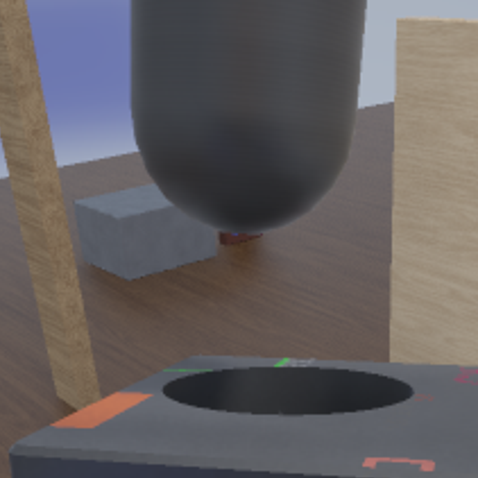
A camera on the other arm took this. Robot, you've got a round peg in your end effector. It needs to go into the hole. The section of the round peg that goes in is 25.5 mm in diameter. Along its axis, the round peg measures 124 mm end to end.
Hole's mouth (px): (288, 387)
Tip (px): (239, 232)
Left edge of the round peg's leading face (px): (217, 230)
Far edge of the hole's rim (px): (285, 366)
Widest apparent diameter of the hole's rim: 252 px
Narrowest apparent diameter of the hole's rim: 49 px
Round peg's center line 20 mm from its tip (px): (247, 40)
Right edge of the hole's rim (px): (412, 387)
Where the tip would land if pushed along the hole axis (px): (241, 383)
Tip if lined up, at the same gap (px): (288, 233)

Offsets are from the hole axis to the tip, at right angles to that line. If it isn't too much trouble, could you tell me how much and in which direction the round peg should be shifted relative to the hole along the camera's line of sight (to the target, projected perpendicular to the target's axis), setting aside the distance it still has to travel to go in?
2 mm toward the camera

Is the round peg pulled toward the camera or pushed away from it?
pushed

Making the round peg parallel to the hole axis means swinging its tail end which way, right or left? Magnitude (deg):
Left, 4°

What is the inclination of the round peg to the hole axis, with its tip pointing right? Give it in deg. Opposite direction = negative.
-4
